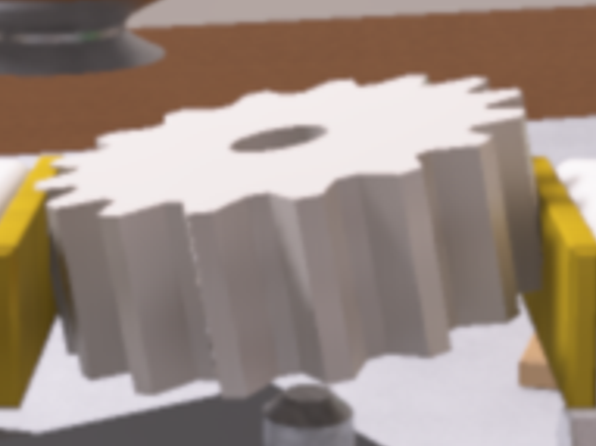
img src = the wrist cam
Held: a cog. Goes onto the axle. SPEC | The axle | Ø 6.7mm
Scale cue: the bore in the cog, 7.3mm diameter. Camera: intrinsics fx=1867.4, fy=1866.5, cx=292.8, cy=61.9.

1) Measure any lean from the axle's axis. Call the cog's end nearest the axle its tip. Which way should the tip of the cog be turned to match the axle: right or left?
Left
